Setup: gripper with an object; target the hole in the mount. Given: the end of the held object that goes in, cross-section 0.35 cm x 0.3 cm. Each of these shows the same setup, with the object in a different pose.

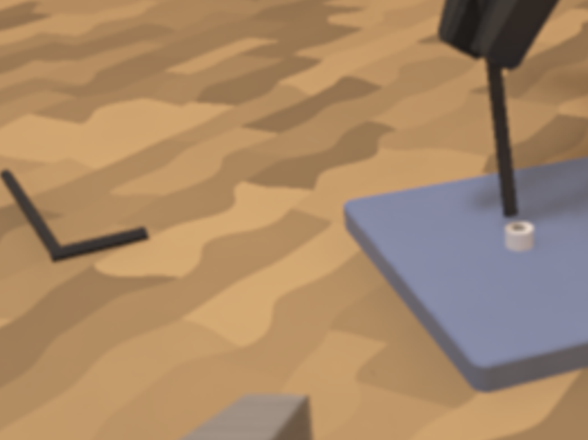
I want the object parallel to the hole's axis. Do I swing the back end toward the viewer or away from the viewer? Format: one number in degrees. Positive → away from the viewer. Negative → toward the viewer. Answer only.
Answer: -12

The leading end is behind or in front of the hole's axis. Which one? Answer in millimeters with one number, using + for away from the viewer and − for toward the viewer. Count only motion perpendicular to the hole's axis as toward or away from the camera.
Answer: -1.0

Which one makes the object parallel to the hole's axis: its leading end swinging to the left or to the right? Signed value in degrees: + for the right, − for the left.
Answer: -6

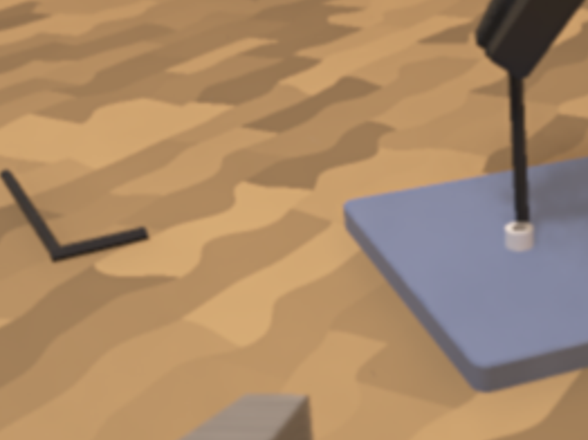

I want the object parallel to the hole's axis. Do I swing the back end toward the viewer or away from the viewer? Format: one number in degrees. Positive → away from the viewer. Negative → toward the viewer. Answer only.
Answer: -15

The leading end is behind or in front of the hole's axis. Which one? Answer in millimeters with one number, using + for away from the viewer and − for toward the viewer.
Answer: -1.2

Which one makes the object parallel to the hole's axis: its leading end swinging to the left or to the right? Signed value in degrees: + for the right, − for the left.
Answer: -3

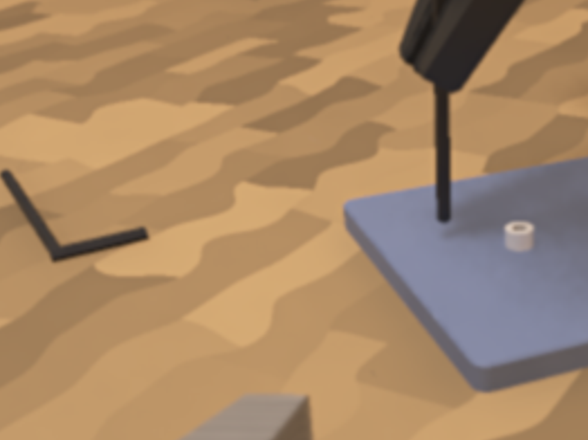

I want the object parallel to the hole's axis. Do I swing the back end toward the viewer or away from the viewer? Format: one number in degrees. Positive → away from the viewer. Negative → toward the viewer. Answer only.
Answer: 5

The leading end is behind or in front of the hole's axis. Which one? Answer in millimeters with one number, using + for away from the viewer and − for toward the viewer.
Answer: 4.5

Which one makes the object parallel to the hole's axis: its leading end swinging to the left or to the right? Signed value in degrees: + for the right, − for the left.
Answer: 2

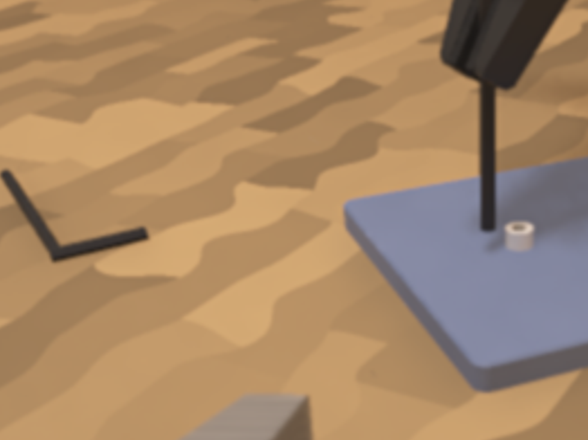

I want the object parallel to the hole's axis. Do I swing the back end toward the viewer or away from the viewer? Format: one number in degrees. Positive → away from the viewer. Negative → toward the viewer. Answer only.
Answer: -1

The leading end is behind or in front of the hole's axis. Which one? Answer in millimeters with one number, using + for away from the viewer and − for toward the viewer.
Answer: -3.4

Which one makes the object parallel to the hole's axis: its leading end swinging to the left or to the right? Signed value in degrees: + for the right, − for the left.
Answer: 1

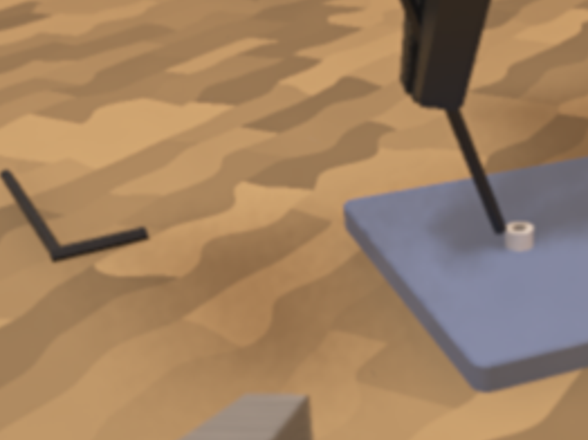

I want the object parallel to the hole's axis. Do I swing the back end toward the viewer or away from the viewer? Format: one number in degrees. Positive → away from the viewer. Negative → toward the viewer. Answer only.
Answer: 6

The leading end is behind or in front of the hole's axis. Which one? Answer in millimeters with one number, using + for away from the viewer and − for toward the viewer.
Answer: -3.0

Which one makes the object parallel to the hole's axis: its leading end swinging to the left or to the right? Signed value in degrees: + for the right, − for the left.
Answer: -19

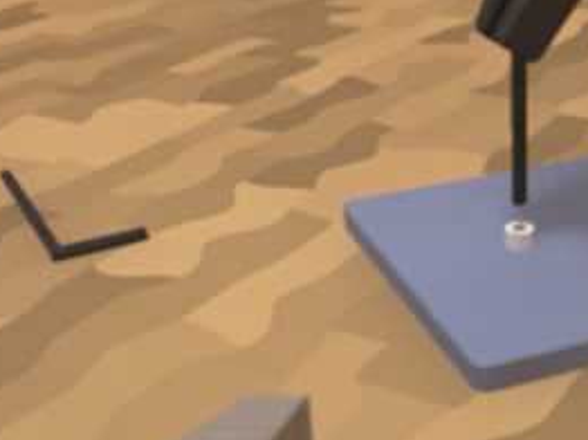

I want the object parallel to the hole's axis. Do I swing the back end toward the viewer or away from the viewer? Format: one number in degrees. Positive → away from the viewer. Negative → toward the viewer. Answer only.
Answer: 0

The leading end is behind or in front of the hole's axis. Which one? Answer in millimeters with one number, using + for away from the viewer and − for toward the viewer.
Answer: 0.0

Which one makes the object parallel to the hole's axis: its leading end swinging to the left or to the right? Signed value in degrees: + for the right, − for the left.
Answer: 0

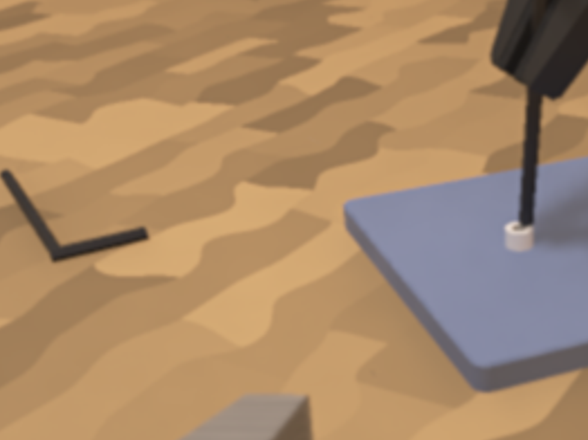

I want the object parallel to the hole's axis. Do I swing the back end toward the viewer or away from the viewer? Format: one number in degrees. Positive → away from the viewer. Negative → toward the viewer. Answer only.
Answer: 8

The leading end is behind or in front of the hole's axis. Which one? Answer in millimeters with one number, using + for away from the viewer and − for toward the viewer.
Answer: 0.6

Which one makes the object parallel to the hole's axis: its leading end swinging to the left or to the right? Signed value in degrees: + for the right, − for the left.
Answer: 3

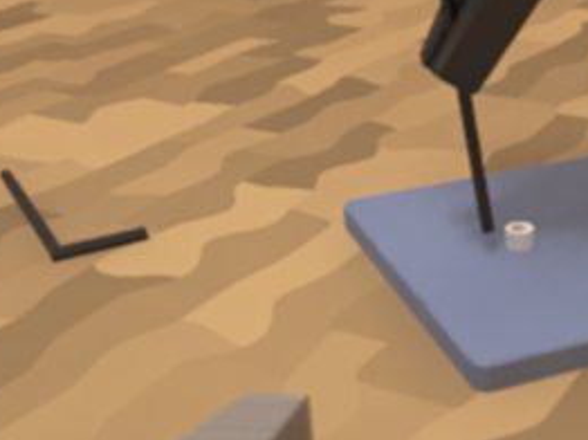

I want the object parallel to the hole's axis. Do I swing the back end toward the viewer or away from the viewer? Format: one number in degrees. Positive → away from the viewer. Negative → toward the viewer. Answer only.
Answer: -3

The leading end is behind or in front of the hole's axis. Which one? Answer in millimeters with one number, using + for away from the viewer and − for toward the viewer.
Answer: -3.1

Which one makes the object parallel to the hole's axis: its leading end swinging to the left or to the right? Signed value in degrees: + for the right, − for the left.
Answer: -8
